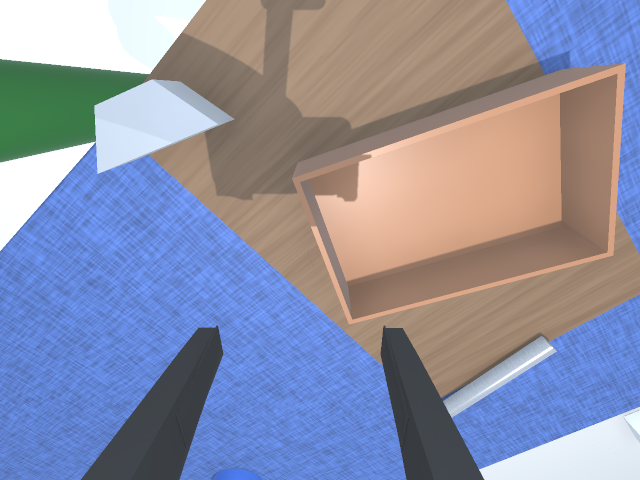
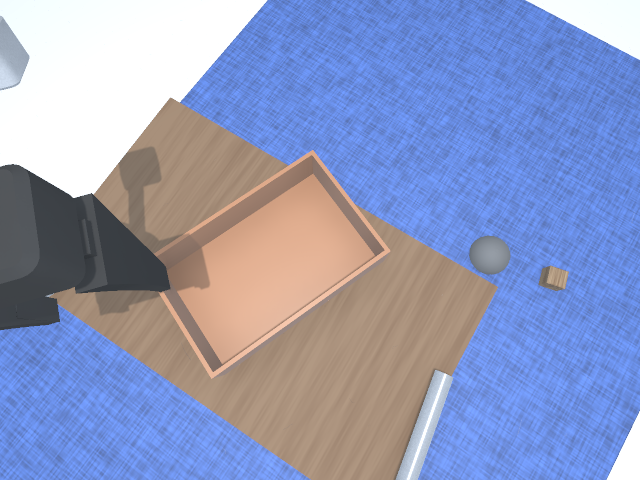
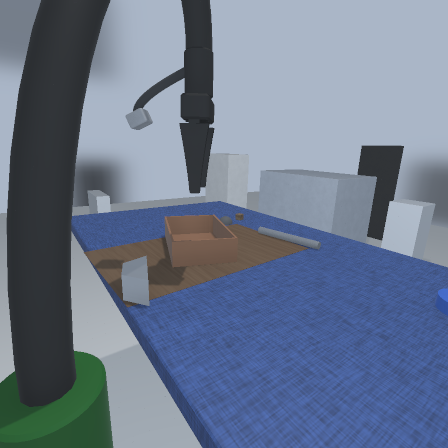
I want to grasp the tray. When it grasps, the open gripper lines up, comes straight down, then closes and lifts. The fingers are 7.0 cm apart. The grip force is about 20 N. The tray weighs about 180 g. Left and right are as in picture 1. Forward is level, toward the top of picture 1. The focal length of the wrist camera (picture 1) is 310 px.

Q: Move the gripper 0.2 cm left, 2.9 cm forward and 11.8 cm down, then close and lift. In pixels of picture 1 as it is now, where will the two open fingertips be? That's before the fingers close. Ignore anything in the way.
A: (260, 194) and (355, 194)

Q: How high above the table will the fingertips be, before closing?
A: 2.9 cm

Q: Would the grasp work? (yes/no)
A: yes

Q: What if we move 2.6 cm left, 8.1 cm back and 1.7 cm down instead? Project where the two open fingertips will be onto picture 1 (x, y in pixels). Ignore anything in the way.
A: (204, 421) and (320, 422)

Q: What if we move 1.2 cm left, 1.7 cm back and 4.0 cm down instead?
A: (225, 312) and (346, 312)

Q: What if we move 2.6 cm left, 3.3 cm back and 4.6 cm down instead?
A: (209, 326) and (322, 327)

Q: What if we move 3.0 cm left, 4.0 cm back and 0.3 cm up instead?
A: (168, 406) and (313, 406)

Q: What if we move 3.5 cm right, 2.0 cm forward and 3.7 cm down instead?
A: (305, 258) and (442, 258)

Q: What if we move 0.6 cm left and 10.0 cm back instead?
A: (234, 472) and (355, 473)

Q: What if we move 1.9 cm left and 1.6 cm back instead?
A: (183, 366) and (336, 367)

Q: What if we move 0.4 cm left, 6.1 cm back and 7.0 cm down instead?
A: (255, 335) and (352, 335)
